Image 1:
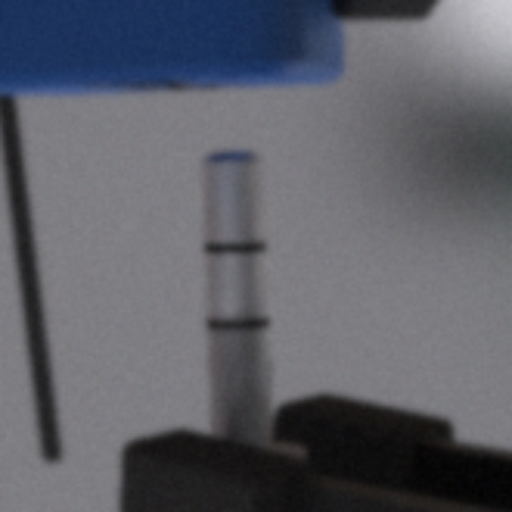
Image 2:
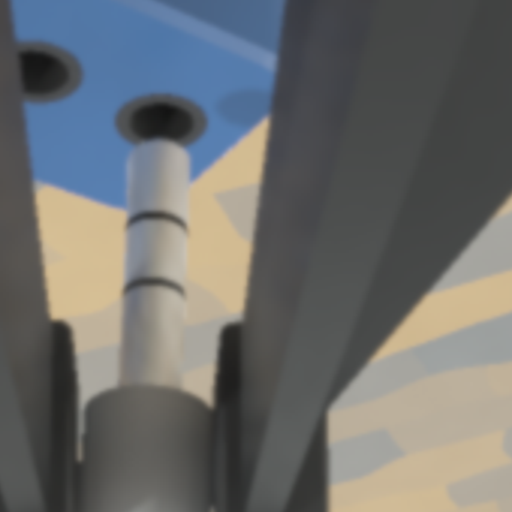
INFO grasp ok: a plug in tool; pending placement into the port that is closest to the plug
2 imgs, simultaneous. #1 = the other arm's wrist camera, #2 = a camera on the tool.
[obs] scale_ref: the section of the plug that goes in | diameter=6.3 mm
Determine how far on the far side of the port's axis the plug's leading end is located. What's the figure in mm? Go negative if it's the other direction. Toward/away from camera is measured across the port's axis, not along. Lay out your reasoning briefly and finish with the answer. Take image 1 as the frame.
Image 1: leading end at (232, 152), port at (198, 87)
Image 2: leading end at (159, 152), port at (161, 122)
Let g be the gap along the axis, d the offset away from image 1's camera, and s the offset to the right in image 1
s ≈ 3.2 mm
In image 1 it looks 6.6 mm out along the axis: 1.0 g + 0.02 d = 6.6
In image 2 it looks -0.1 mm across the axis (right is positive): 0.75 d + 0.66 s = -0.1
Solving: g = 6.7 mm, d = -2.9 mm
Answer: -2.9
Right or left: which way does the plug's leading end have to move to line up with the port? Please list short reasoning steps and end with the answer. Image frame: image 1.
Leading end at (232, 152), port at (198, 87)
Gap along the axis ≈ 6.6 mm
Pushed straight in, it lands at (229, 86)
Its miss has a component of 31.4 px right
Scale that way ≈ 9.86 px/mm
Offset = 31.4 / 9.86 = 3.2 mm
Answer: left
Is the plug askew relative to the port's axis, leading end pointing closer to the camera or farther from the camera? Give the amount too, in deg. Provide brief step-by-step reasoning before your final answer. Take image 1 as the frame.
If it were straight, the plug would be seen about 91° from end-on
It's seen about 89° from end-on
Its rear end leans 91 - 89 = 2° closer to the camera, so its leading end points farther from the camera
Answer: 2° farther
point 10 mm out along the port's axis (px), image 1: (202, 185)
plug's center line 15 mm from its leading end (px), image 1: (237, 301)
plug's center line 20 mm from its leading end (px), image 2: (152, 324)
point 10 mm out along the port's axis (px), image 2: (161, 205)
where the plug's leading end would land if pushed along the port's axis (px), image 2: (159, 97)
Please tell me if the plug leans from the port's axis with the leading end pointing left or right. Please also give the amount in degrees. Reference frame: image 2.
2° right
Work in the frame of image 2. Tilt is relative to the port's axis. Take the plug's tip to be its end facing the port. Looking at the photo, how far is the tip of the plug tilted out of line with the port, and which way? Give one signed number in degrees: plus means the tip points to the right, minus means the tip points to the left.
2°
